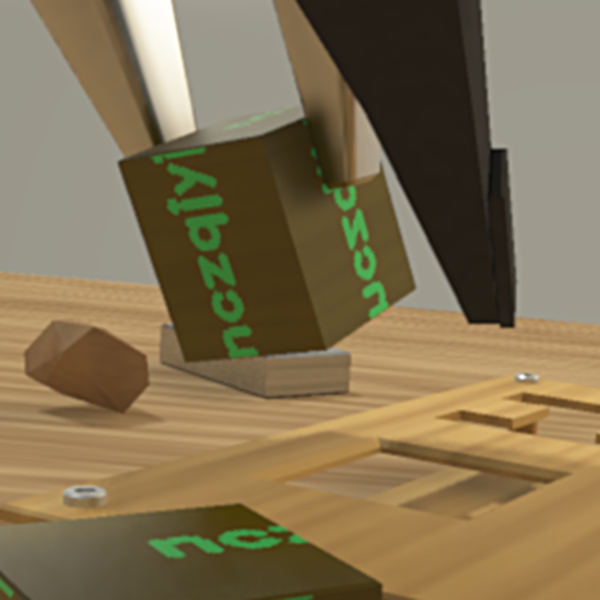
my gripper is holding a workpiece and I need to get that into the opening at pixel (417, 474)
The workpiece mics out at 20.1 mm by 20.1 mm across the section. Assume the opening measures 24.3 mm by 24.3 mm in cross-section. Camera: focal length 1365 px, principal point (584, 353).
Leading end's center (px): (304, 325)
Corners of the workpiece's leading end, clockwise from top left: (185, 364), (284, 304), (417, 289), (327, 351)
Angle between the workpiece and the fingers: 6 degrees
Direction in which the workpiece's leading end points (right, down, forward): [0.22, 0.92, 0.31]
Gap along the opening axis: 14.7 mm
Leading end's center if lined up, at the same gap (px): (427, 347)
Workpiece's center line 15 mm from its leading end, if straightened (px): (312, 199)
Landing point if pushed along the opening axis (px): (296, 446)
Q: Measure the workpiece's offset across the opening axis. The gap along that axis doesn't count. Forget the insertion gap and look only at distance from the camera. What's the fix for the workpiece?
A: Move it toward the camera.
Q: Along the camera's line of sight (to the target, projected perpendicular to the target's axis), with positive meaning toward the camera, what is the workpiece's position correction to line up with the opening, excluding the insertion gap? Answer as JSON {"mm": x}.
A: {"mm": 10.8}
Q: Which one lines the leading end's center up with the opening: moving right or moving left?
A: Right
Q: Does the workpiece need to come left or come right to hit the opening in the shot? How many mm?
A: Right, 14.1 mm
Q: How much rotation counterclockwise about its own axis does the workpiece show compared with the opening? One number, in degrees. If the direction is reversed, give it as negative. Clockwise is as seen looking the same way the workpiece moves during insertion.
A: -1
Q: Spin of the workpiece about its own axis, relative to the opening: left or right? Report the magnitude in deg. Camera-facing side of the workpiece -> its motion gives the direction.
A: 1 degree left
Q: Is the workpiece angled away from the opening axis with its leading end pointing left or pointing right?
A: Right
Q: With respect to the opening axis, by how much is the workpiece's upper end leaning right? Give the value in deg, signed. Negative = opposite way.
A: -19
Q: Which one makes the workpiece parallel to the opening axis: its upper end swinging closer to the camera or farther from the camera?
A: Farther
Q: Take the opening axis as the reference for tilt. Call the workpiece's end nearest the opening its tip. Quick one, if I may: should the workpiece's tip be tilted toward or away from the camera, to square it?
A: Toward
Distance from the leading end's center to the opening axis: 17.8 mm
